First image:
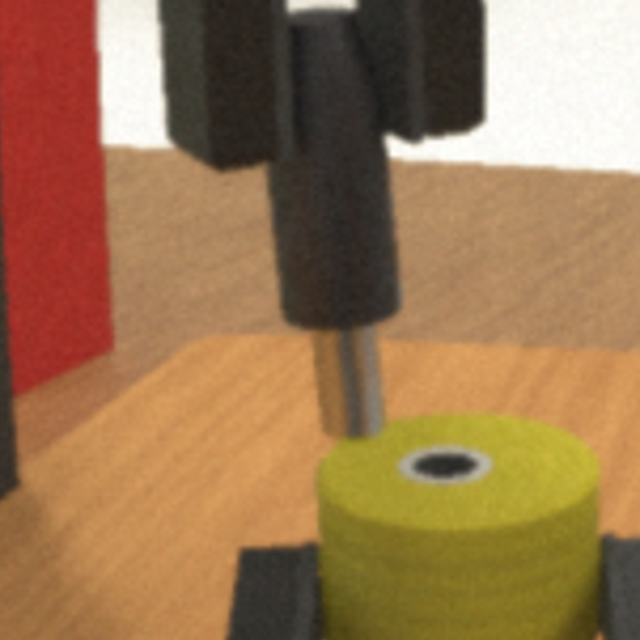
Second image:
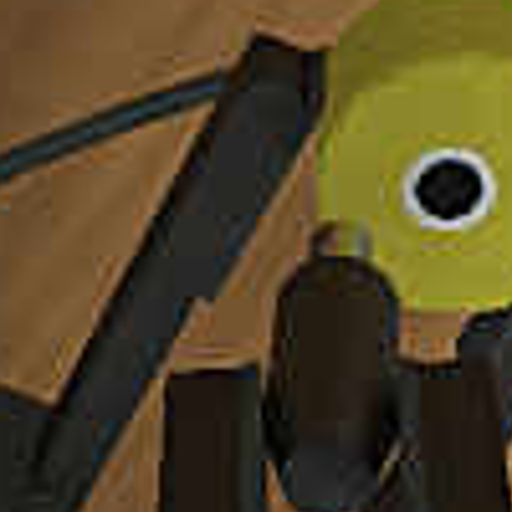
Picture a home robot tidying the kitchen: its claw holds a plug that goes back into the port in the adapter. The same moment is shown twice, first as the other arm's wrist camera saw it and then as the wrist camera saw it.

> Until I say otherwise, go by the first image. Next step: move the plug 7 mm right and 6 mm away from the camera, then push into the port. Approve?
Not yet. Swing the plug's rear end 3° right, pivoting on its leading end. Then make that move, and guide it straight in.
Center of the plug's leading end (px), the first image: (355, 434)
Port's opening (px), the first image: (445, 465)
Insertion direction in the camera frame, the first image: [0.02, 0.93, 0.35]
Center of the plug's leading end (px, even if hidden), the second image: (342, 243)
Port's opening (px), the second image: (449, 189)
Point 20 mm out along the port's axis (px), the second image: (466, 309)
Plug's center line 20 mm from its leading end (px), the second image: (333, 369)
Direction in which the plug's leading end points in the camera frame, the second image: [0.02, -0.48, 0.88]
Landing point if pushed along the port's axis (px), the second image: (340, 212)
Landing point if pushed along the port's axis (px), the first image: (358, 495)
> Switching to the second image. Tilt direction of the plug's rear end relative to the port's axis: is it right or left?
Left
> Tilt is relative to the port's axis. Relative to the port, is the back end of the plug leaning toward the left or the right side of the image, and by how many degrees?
Toward the left side, 3 degrees
